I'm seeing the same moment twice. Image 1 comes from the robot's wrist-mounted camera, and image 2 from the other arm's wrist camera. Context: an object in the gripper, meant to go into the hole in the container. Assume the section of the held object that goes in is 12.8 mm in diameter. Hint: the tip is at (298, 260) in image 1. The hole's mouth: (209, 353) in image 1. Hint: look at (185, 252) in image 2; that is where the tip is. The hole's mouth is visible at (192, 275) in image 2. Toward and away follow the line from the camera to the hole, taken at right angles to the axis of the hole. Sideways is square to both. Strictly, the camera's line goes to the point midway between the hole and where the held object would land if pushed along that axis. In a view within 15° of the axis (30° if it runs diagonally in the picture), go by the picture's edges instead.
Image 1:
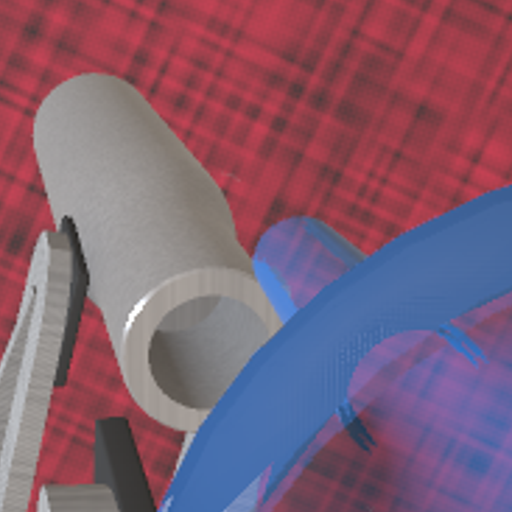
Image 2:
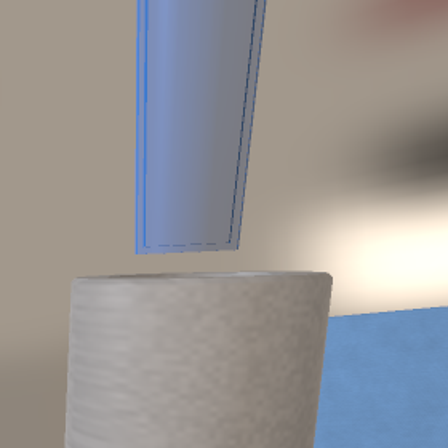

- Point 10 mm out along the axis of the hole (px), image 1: (228, 388)
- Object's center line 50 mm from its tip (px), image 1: (478, 466)

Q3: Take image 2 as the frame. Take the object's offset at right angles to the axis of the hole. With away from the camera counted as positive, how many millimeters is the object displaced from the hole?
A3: 15.1 mm

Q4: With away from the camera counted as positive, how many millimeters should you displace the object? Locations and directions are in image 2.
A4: -15.1 mm
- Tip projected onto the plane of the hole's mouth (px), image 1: (293, 254)
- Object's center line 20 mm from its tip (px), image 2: (196, 59)
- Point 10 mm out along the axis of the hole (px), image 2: (200, 161)
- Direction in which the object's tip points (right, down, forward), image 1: [-0.02, -0.28, 0.96]
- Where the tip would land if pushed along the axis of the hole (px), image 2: (183, 271)
